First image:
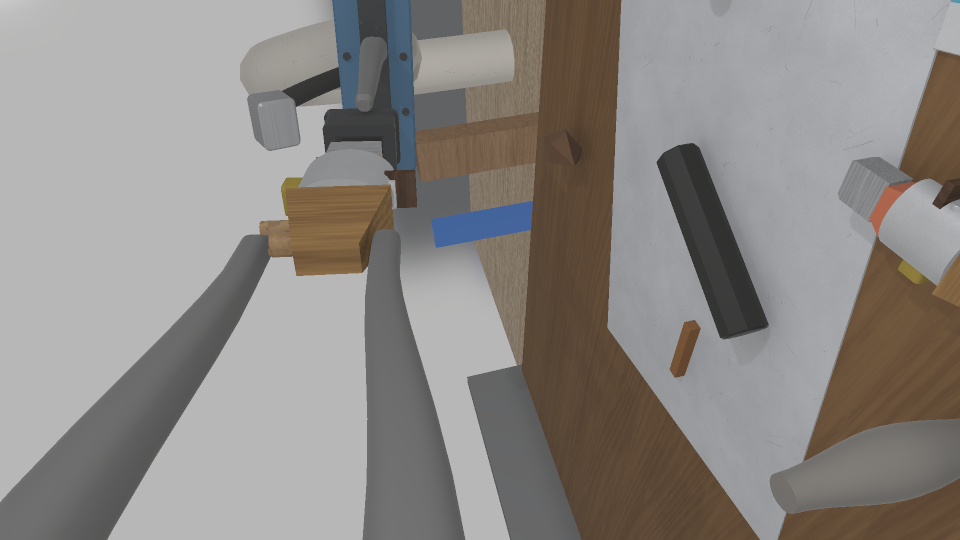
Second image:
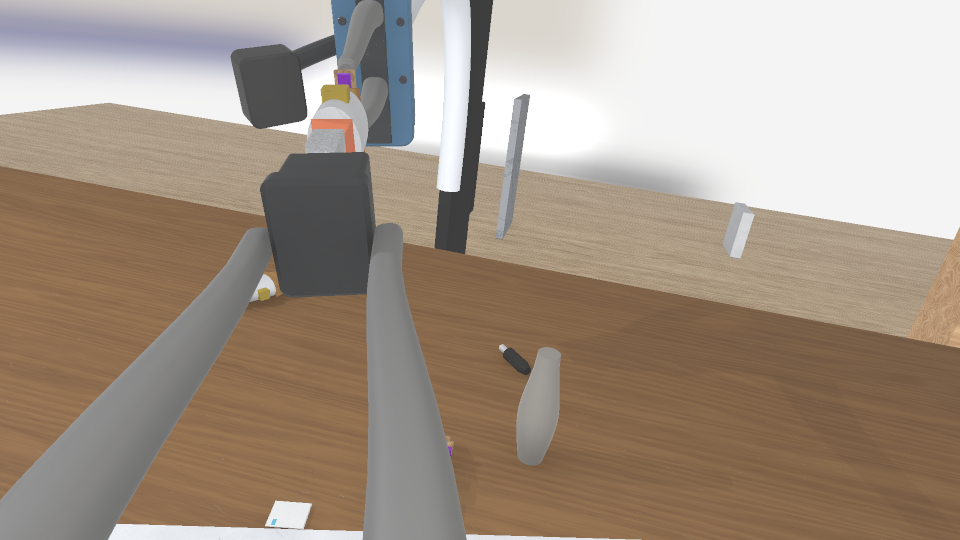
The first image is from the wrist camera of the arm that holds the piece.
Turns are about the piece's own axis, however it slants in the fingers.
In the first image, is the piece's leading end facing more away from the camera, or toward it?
away
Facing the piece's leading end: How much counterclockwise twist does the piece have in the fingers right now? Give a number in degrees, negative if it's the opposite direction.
0
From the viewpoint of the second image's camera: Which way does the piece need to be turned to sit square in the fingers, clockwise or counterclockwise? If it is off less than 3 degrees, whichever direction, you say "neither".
neither
